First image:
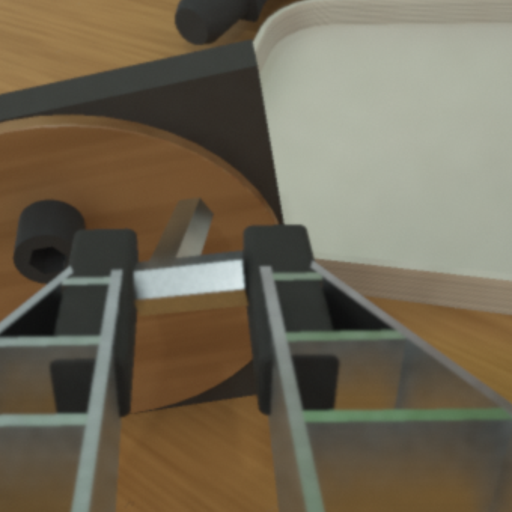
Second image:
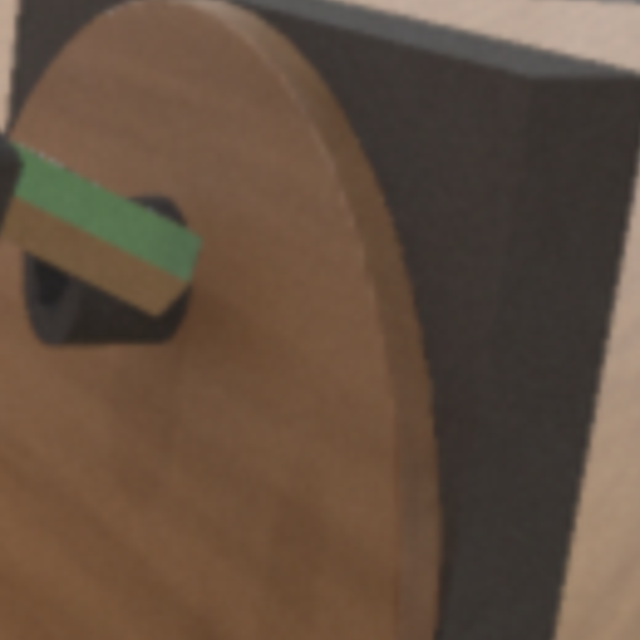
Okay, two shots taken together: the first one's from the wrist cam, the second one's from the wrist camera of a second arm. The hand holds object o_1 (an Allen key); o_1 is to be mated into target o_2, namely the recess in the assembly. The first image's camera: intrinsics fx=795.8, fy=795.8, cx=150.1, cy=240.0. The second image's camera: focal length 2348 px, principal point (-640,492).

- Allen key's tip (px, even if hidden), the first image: (192,215)
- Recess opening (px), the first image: (48,260)
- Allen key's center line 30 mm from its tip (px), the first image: (169,274)
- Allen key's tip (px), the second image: (175,273)
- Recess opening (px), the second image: (50,272)
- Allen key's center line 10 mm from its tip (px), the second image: (71,221)
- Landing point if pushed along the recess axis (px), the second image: (209,272)
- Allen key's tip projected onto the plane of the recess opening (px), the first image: (192,205)
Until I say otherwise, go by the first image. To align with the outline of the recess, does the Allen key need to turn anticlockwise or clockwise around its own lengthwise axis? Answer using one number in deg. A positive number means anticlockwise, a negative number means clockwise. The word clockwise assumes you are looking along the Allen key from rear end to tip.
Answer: 1.1
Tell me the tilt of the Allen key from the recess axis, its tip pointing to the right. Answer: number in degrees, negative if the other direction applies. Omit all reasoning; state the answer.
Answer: 11.6
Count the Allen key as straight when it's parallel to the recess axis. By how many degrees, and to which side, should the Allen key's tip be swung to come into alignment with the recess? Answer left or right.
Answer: 11.6 degrees, left
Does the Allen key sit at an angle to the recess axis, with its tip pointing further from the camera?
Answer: Yes
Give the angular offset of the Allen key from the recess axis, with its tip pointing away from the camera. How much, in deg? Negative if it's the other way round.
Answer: 23.7
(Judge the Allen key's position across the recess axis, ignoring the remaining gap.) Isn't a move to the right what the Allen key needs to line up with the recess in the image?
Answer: No
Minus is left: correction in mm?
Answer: -28.3 mm
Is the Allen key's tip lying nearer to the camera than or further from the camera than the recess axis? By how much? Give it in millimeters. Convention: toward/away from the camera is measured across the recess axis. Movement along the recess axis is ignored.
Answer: Nearer, 15.7 mm
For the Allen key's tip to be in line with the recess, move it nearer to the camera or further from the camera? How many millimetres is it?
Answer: Further, 15.7 mm
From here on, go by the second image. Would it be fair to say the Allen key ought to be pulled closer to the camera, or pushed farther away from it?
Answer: pushed
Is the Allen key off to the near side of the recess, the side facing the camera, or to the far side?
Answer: near
